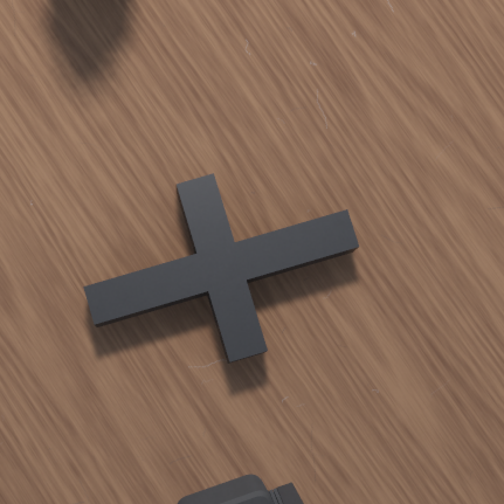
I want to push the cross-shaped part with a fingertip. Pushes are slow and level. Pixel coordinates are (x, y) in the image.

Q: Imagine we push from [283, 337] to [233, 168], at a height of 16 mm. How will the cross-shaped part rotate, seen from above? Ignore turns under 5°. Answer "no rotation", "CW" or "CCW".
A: CCW
